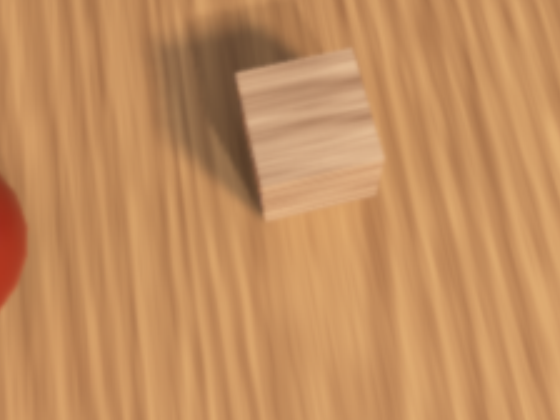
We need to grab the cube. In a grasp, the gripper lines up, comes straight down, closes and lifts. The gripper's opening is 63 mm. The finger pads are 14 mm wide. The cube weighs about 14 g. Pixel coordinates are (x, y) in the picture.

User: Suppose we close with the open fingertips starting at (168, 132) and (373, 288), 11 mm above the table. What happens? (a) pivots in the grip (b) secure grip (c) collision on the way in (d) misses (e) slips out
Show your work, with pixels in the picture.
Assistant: Way in: clear.
The fingers overlap it by 18 mm from their tips.
They meet a corner or a slope.
That's too steep for friction to hold.
Answer: e
